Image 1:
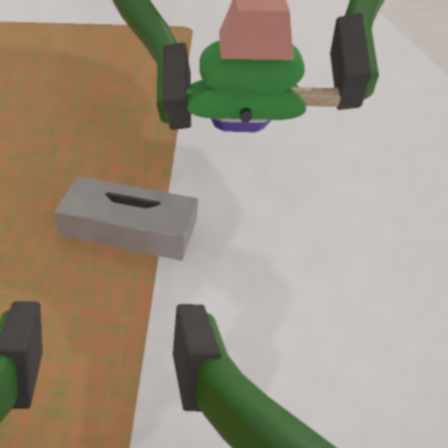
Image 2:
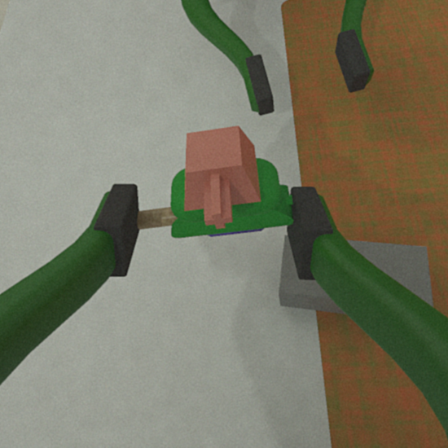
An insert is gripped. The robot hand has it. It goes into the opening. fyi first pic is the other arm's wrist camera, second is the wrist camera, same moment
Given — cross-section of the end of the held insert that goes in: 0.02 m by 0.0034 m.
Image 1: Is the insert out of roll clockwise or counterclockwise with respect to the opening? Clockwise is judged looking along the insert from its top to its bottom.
Counterclockwise
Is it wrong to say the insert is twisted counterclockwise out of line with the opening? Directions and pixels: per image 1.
No
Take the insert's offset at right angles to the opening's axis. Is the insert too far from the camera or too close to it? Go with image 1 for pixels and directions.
Too close to the camera, by 2.2 mm.
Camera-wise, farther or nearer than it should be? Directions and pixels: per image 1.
Nearer
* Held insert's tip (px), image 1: (239, 130)
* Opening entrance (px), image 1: (131, 201)
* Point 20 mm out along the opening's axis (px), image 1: (131, 156)
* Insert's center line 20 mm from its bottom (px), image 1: (249, 69)
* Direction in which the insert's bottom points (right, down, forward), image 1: [0.03, 0.69, 0.72]
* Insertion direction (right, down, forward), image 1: [0.04, 0.69, 0.72]
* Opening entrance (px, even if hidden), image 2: (349, 275)
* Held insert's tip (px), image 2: (235, 230)
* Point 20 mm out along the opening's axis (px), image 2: (353, 247)
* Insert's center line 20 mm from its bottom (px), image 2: (225, 192)
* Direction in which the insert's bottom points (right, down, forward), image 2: [0.18, 0.64, 0.75]
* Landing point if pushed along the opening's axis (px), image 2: (248, 277)
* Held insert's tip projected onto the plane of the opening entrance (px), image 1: (226, 210)
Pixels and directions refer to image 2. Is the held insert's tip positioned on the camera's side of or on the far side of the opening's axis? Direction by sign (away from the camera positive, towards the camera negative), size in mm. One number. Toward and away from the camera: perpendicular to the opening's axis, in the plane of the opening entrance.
0.3
